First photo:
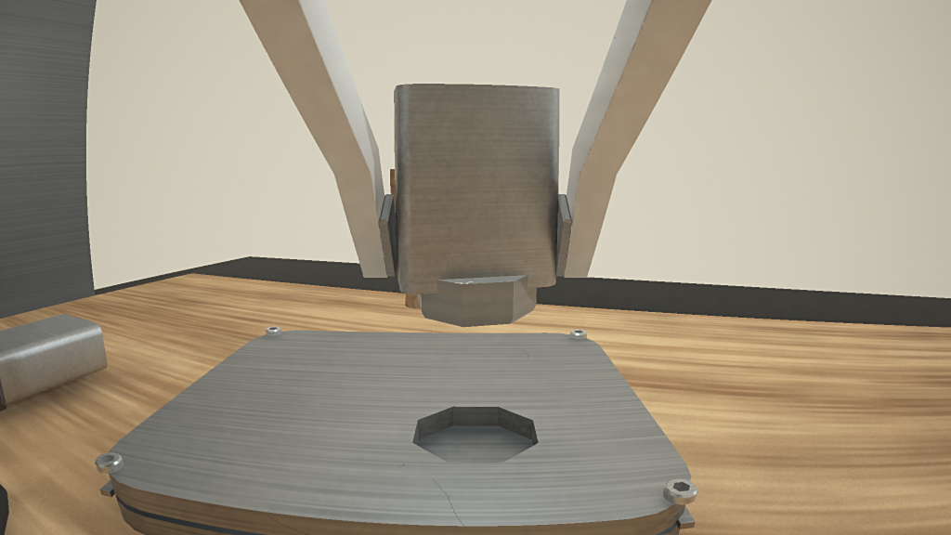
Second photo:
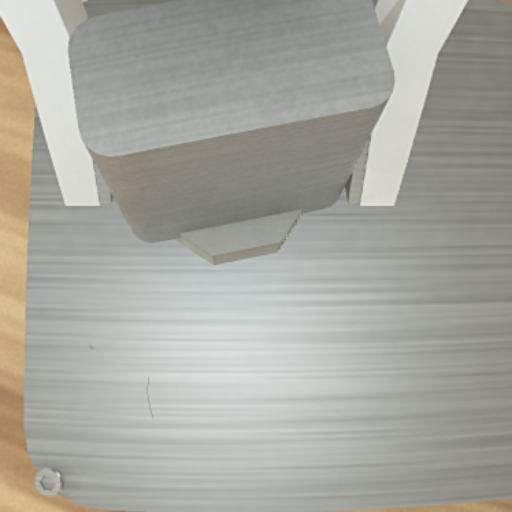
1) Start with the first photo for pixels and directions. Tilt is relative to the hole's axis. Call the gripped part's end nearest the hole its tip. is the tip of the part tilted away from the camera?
yes
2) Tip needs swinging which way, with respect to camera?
Toward the camera.
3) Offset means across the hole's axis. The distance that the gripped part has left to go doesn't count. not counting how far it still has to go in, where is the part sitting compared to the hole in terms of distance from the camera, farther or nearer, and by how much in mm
farther, 15.5 mm
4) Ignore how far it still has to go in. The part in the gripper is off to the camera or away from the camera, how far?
Away from the camera, 15.5 mm.
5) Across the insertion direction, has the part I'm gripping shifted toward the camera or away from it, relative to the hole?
It has shifted away from the camera.
